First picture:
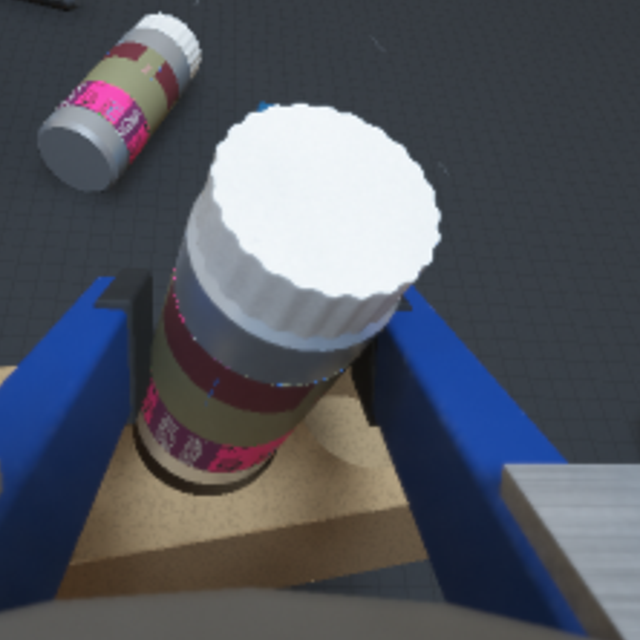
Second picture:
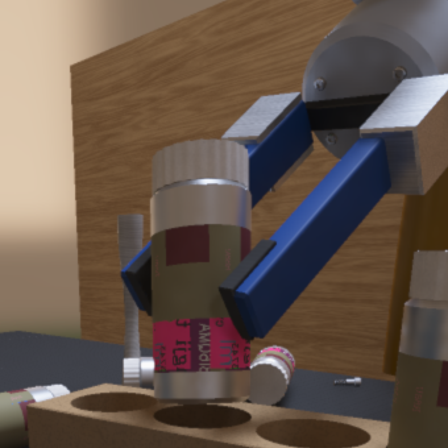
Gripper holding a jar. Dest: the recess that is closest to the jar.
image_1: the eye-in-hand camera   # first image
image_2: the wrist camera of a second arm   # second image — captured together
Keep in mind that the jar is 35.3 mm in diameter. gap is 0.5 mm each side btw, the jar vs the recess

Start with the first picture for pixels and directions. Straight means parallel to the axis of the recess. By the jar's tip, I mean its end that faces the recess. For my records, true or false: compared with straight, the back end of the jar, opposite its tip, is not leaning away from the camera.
True
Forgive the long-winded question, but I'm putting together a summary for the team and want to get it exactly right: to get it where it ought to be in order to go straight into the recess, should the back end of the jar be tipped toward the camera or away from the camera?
Away
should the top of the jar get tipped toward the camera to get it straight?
no
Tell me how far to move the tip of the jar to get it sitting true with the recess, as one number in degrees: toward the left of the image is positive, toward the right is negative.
-9°
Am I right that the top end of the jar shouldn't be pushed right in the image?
Yes
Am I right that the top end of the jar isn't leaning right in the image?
No
